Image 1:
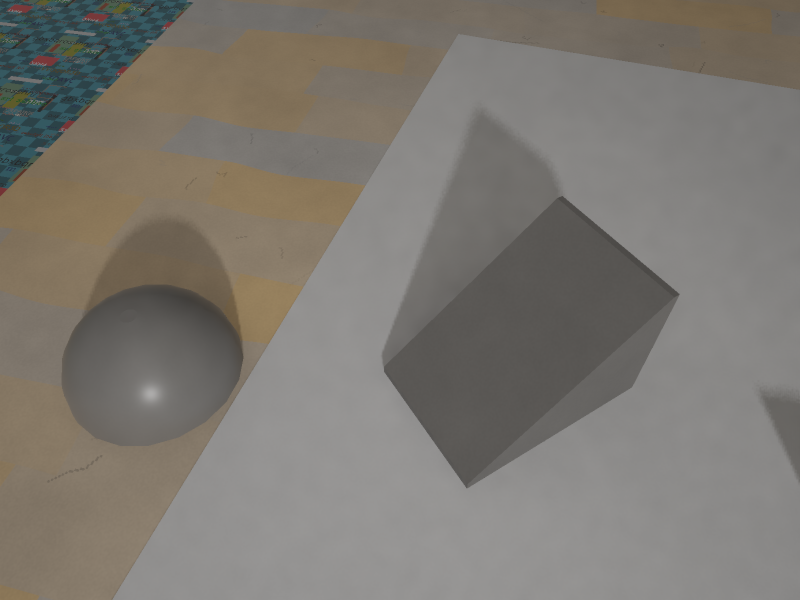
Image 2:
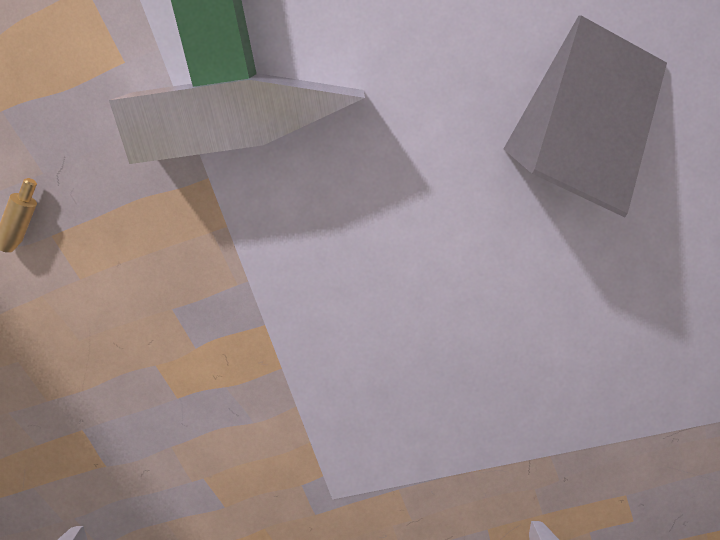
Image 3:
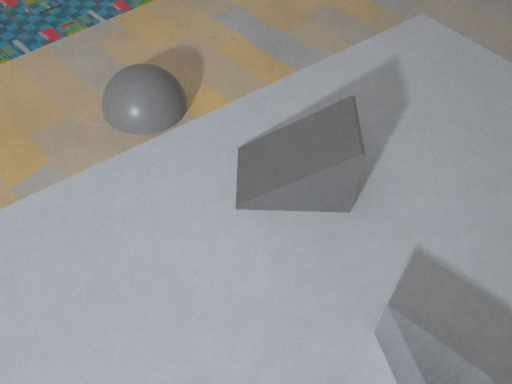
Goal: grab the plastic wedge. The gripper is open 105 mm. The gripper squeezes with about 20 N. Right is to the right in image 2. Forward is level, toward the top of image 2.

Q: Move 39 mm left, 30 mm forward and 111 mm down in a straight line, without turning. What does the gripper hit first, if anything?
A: Nothing
